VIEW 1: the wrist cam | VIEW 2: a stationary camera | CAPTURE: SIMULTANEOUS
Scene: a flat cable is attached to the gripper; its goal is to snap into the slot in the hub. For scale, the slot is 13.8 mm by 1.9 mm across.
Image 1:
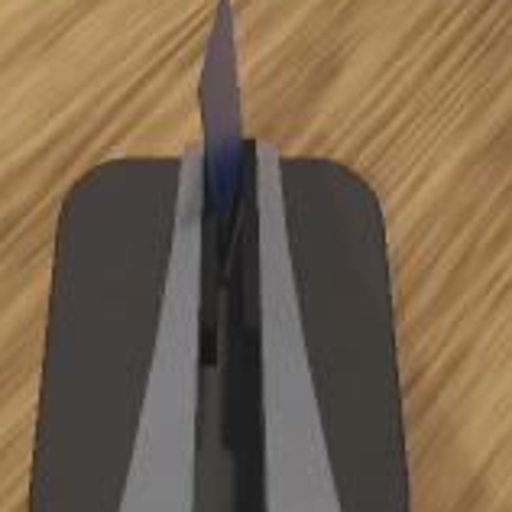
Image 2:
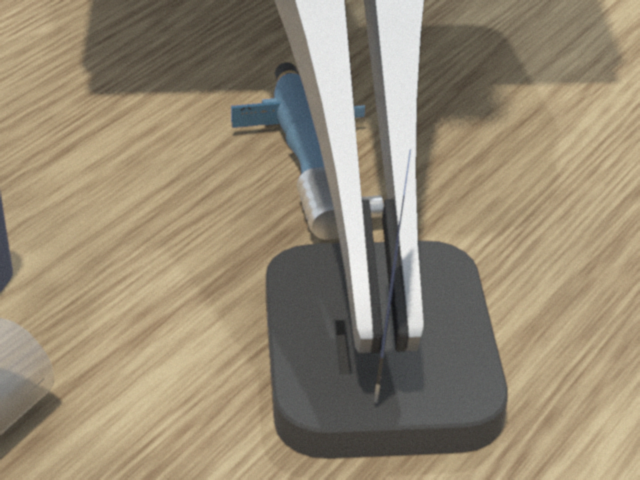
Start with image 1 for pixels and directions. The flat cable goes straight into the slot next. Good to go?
Not yet. Tilt the flat cable's top 3° right, pivoting on its leading end. Turn it 12° counterclockwise, as seen from its top. Shift the flat cable 5.7 mm right and 8.9 mm toward the camera. Then push it straight in.

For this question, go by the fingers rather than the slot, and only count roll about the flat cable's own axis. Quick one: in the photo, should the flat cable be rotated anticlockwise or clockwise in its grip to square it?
It should be rotated anticlockwise in its grip.
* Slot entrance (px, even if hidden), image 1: [282, 310]
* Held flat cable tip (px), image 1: [236, 230]
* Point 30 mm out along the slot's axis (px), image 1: [291, 180]
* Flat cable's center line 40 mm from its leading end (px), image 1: [214, 45]
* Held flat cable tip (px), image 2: [379, 377]
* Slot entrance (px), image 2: [343, 345]
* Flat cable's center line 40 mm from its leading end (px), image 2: [405, 184]
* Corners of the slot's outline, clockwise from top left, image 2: [334, 319], [345, 318], [352, 372], [341, 373]
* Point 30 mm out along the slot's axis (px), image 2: [349, 209]
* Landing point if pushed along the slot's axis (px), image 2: [378, 381]
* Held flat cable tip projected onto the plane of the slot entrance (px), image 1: [236, 234]

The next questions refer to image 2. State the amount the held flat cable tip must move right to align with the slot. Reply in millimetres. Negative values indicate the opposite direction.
-6.4

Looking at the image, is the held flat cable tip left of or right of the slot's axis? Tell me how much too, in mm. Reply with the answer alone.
Right, 6.4 mm

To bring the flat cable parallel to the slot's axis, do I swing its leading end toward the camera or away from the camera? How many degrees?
Away, 2°

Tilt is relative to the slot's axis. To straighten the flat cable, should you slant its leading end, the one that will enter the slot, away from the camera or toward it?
away

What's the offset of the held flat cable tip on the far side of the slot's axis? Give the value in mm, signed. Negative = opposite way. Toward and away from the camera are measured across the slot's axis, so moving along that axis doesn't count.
-8.4

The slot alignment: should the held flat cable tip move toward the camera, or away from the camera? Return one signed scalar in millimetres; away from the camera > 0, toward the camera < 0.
8.4
